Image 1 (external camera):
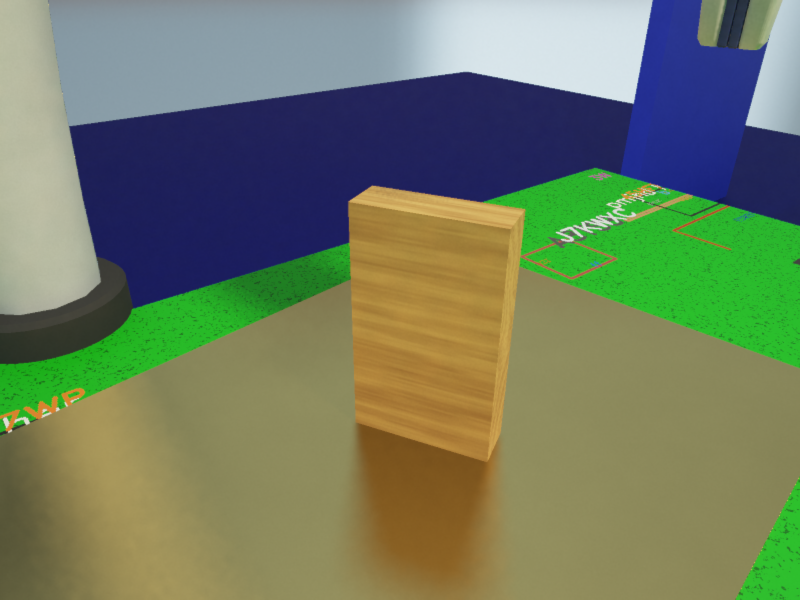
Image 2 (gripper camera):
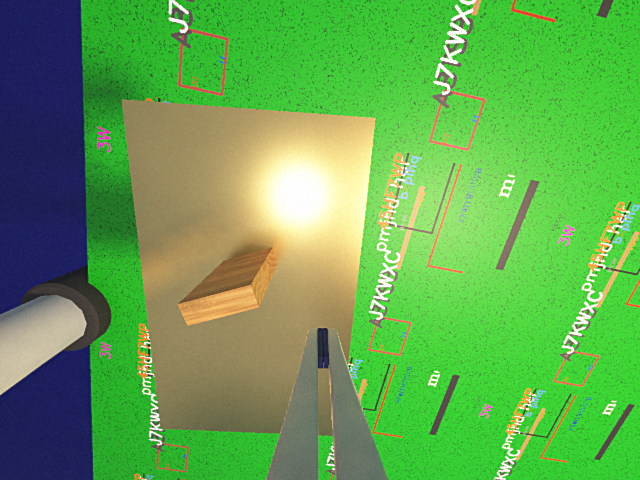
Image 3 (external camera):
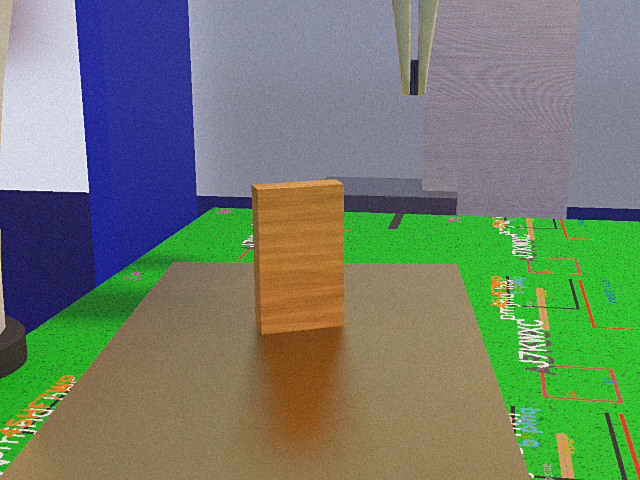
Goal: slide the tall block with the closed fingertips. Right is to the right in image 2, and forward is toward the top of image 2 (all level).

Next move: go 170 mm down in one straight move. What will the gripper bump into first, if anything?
The table
